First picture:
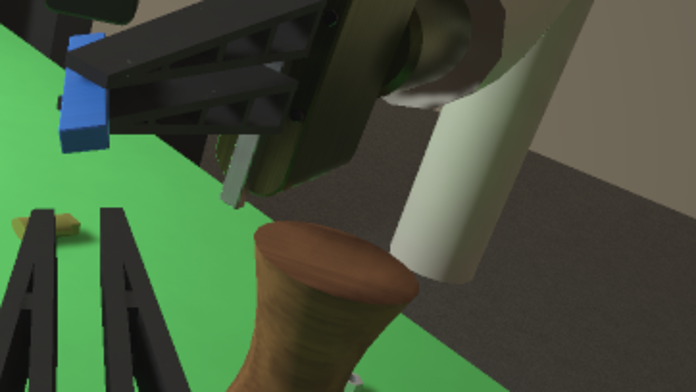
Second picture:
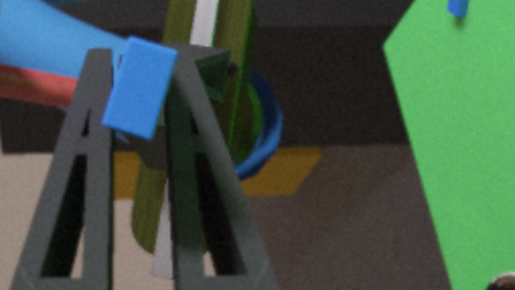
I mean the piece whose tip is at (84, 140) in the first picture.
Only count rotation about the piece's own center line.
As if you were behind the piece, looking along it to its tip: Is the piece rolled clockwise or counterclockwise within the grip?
Clockwise
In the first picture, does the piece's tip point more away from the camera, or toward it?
Toward
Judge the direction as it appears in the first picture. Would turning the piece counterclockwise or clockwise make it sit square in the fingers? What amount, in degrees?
18° clockwise
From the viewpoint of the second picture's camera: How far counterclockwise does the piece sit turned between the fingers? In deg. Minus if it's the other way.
-18
